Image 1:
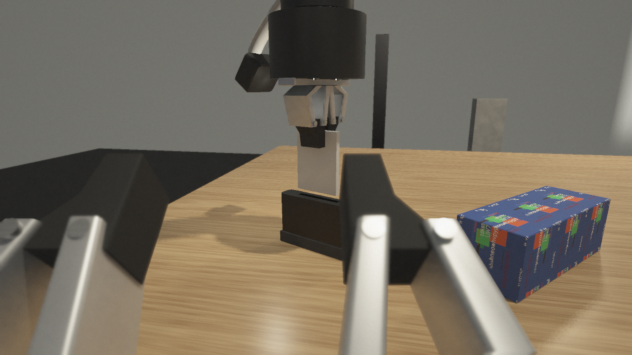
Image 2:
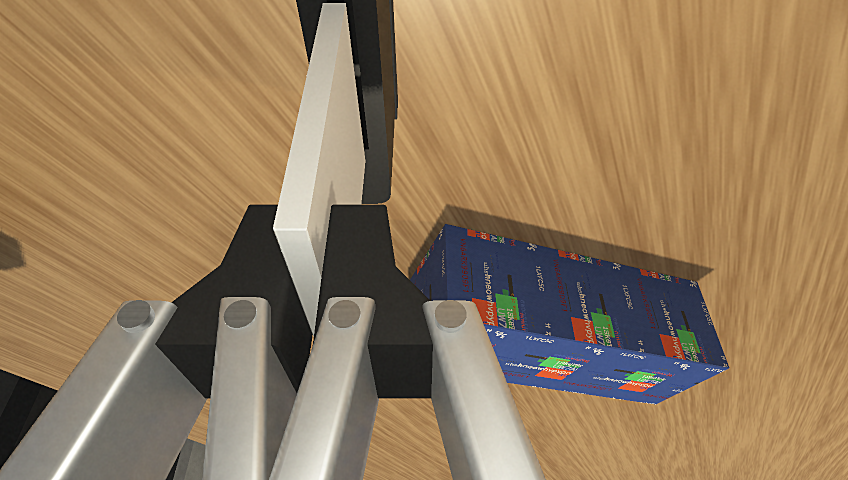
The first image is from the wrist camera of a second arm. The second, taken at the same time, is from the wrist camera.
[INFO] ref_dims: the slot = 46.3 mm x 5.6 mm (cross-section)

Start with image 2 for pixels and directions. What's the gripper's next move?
Shift the grasped panel 1.1 mm to the far side. Then guide it straight in.
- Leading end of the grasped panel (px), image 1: [317, 191]
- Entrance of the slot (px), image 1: [318, 197]
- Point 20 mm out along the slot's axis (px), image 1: [318, 177]
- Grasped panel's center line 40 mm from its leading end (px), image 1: [317, 151]
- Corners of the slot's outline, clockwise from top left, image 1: [298, 194], [301, 193], [340, 201], [336, 202]
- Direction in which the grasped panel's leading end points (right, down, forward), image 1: [0.00, 0.97, 0.25]
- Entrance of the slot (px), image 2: [350, 81]
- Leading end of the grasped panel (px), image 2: [347, 92]
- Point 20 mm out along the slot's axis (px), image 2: [342, 134]
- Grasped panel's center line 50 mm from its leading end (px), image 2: [323, 263]
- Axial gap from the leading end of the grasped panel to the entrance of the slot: 6.2 mm
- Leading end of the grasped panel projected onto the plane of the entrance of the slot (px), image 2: [349, 77]
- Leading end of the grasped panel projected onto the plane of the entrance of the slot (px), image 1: [317, 197]
